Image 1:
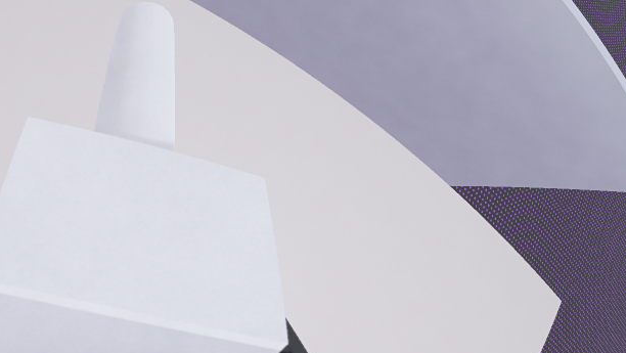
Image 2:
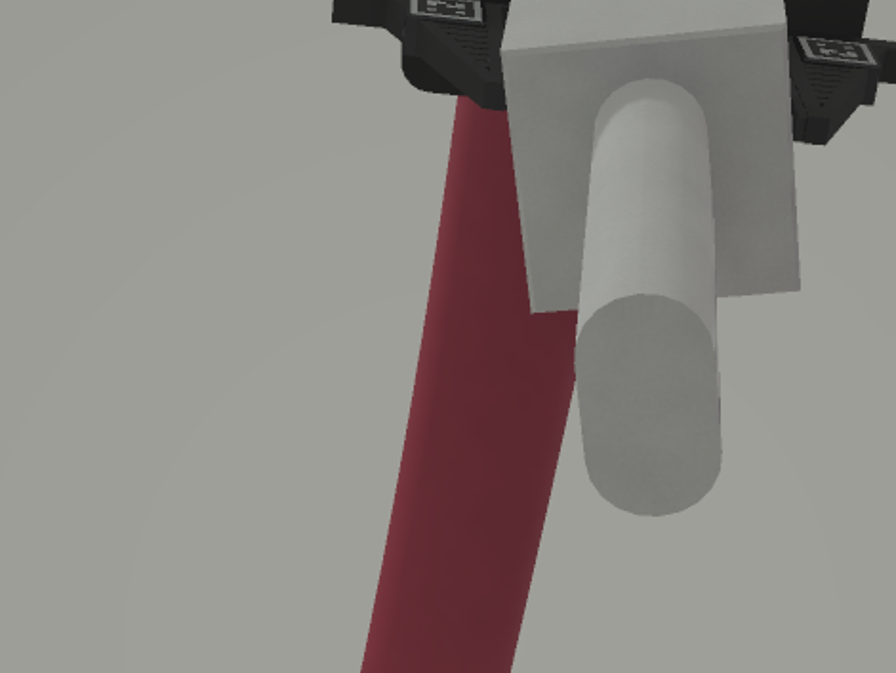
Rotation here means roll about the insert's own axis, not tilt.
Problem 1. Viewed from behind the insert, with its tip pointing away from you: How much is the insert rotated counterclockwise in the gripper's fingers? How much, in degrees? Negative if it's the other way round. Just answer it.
-14
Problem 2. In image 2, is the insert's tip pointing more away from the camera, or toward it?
toward
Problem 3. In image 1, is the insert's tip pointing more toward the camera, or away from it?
away
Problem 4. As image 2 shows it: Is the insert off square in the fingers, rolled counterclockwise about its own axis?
yes
